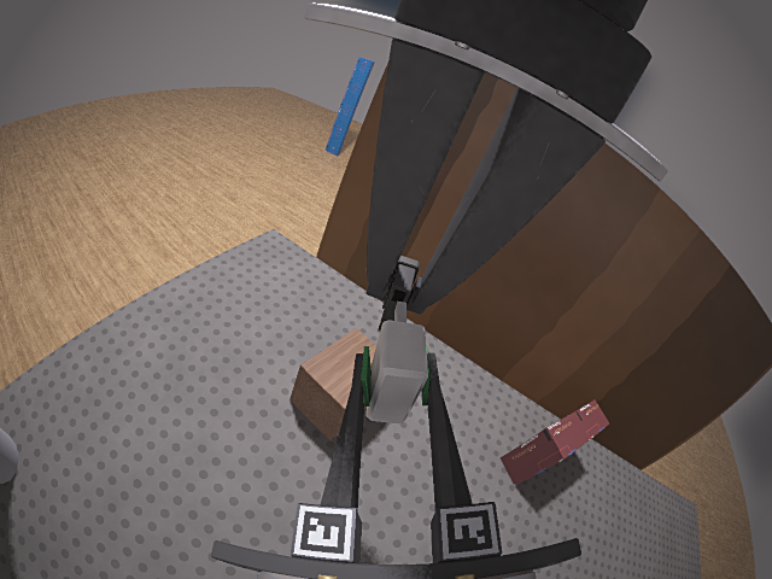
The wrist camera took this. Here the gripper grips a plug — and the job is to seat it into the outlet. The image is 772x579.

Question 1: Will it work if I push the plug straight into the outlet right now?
Not yet. Tilt the plug's back end 10° left, pivoting on its tip. Turn it 2° clockwise, as seen from its back end. Shift the plug 2.2 mm left and 1.1 mm to the far side. Then guide it straight in.
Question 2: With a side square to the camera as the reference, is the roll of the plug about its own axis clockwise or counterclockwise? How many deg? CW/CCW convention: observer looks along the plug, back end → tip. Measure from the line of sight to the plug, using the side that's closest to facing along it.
clockwise, 12°
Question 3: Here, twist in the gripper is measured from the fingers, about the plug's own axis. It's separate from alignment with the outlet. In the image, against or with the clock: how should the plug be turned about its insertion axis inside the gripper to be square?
against the clock
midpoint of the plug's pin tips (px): (395, 322)
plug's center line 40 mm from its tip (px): (394, 393)
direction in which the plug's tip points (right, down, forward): [0.03, -0.64, 0.77]
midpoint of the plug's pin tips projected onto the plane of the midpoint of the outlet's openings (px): (397, 312)
